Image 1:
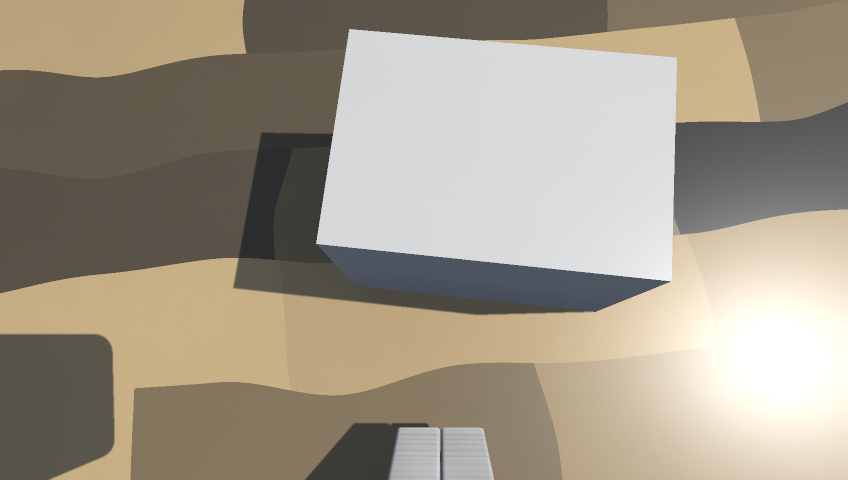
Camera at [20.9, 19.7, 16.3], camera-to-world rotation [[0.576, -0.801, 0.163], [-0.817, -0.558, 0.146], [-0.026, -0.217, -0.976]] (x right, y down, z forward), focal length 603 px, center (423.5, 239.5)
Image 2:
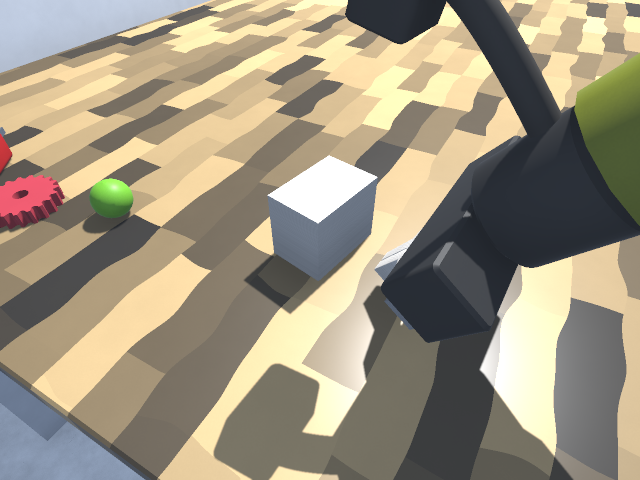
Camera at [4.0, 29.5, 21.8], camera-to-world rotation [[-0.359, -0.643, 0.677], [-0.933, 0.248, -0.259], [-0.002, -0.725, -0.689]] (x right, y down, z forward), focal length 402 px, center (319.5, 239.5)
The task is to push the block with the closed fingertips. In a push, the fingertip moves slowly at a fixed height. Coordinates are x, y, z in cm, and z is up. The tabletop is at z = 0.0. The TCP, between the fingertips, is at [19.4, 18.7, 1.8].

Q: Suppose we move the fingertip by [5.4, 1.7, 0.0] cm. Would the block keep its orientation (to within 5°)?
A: No

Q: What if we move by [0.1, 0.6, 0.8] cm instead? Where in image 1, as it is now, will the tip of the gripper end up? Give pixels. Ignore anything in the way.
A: [421, 435]
